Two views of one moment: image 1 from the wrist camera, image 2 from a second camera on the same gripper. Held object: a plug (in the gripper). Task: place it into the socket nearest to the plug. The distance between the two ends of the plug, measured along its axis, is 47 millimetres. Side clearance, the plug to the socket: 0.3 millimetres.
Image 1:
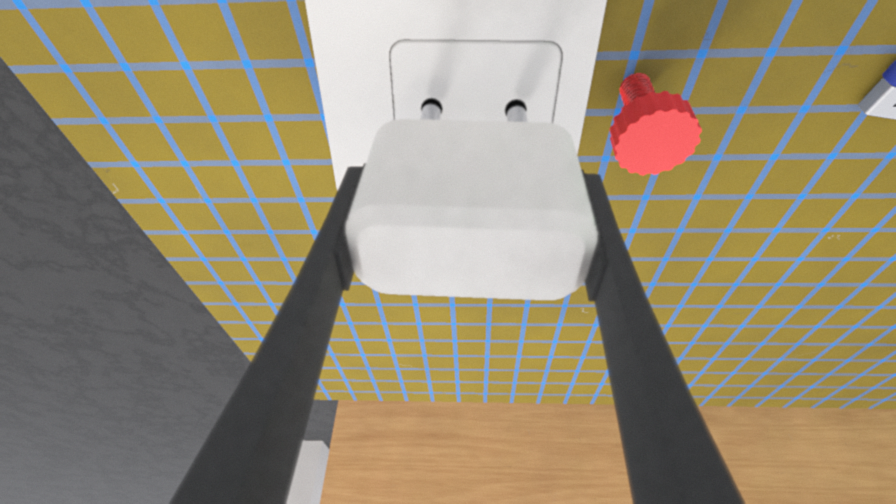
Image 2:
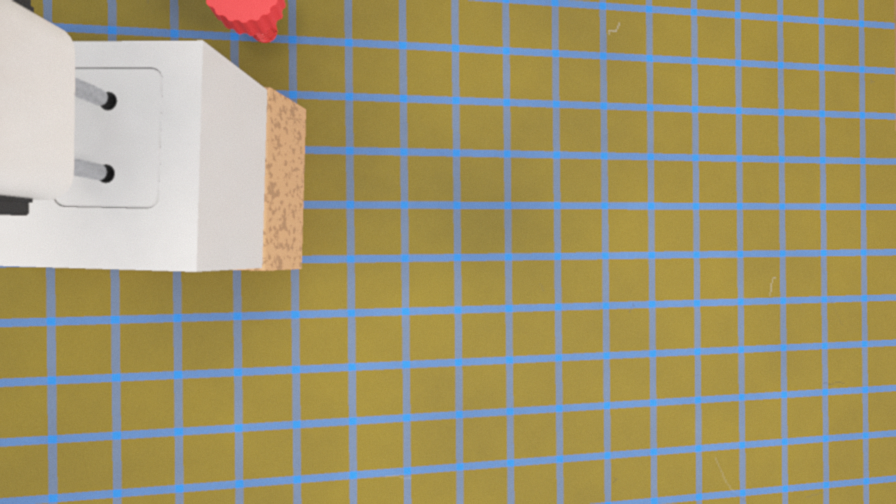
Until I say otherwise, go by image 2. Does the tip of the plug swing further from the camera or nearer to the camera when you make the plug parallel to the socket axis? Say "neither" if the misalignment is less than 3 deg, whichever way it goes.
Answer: Nearer
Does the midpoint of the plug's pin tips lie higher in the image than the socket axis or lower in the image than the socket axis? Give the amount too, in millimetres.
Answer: 0 mm
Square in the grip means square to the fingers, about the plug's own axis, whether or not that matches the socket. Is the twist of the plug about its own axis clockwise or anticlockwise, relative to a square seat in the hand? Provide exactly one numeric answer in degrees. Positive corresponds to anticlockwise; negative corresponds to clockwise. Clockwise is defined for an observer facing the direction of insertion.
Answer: 0
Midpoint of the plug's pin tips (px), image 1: (473, 113)
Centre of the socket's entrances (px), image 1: (473, 109)
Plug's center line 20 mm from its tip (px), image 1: (472, 163)
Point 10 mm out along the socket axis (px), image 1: (474, 127)
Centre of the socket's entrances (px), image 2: (107, 137)
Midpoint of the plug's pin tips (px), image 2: (99, 134)
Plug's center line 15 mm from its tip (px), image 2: (51, 119)
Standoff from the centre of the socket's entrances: 2 mm
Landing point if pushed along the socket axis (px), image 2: (107, 137)
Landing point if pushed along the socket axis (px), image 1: (473, 109)
